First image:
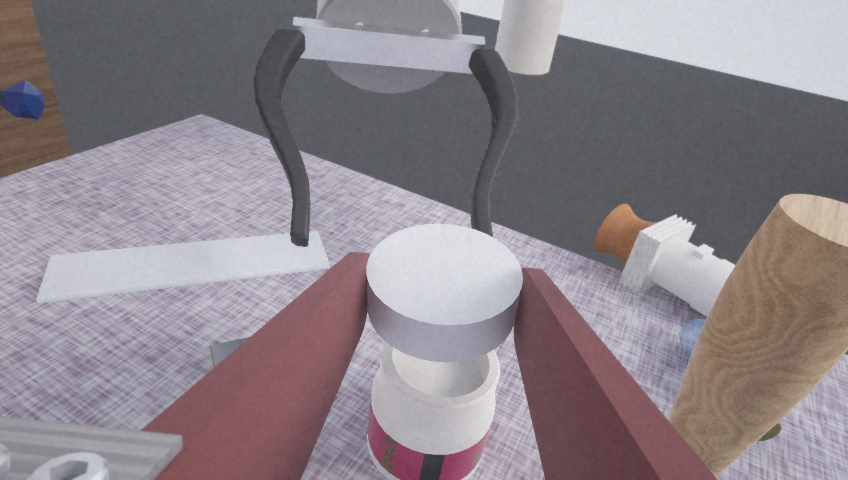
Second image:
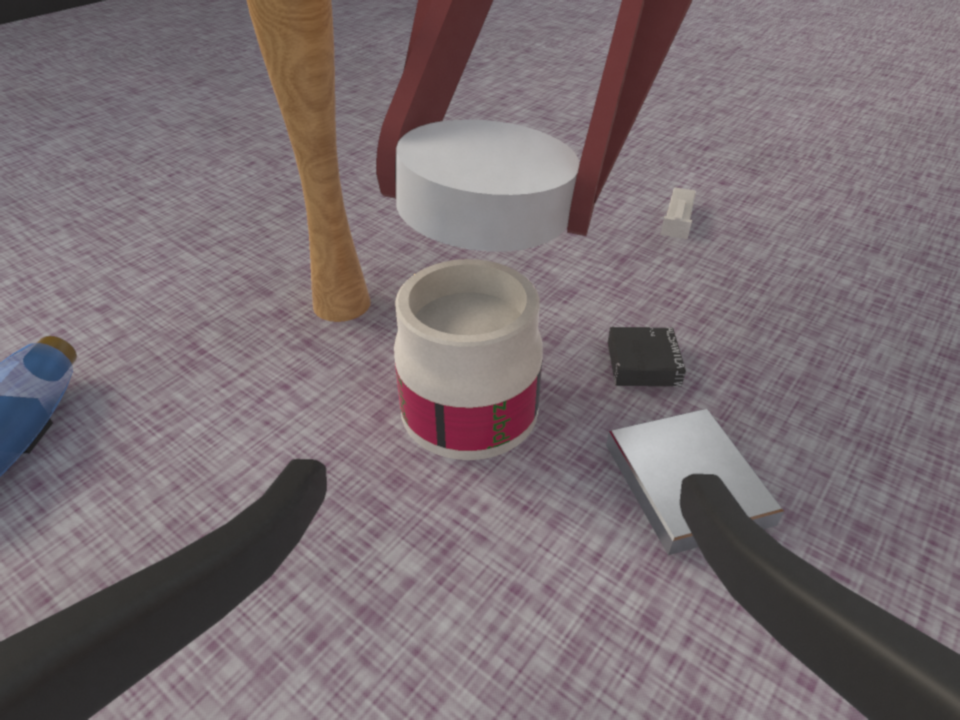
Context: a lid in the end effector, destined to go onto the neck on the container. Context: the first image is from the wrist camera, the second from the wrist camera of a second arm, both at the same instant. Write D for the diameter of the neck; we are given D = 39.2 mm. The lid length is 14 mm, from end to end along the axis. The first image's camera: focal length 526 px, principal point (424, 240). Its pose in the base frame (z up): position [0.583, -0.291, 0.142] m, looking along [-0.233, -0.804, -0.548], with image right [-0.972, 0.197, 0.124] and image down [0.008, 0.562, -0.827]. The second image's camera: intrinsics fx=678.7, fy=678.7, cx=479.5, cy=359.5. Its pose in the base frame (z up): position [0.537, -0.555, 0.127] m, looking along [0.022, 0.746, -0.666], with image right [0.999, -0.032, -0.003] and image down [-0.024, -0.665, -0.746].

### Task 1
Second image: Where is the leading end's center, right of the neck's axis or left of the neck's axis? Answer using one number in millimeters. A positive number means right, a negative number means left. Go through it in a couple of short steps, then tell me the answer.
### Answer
Leading end at (483, 207), neck at (467, 297)
Gap along the axis ≈ 25.5 mm
Pushed straight on, it lands at (483, 290)
Its miss has a component of 15.9 px right
Scale that way ≈ 3.66 px/mm
Offset = 15.9 / 3.66 = 4.3 mm
Answer: 4.3
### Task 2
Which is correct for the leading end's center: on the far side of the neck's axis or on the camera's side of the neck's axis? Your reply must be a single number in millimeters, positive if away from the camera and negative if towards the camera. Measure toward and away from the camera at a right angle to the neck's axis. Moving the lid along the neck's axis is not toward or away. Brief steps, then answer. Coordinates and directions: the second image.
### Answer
The second image: leading end at (483, 207), neck at (467, 297)
The first image: leading end at (441, 305), neck at (441, 357)
Let g be the gap along the axis, d the offset away from the second image's camera, and s the offset to the right in the second image
s ≈ 4.3 mm
In the second image it looks 22.3 mm out along the axis: 0.8 g + 0.59 d - 0.01 s = 22.3
In the first image it looks 14.8 mm out along the axis: 0.7 g - 0.67 d - 0.25 s = 14.8
Solving: g = 25.6 mm, d = 3.1 mm
Answer: 3.1
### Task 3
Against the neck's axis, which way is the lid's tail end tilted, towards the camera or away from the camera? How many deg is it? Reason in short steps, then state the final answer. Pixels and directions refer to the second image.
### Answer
If it were straight, the lid would be seen about 61° from end-on
It's seen about 63° from end-on
Its tail end leans 63 - 61 = 2° away from the camera, so its leading end points towards the camera
Answer: away, 2°
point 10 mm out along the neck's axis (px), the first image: (445, 335)
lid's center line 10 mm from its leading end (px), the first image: (443, 279)
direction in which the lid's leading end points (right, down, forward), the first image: [-0.04, 0.80, 0.60]
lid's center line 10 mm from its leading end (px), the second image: (487, 169)
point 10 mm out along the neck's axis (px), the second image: (467, 266)
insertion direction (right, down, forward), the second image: [0.00, 0.75, 0.67]
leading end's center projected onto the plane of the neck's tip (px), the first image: (430, 365)
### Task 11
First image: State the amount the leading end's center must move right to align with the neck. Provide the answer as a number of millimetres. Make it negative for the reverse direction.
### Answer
3.1
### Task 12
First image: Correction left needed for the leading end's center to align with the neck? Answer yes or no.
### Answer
no
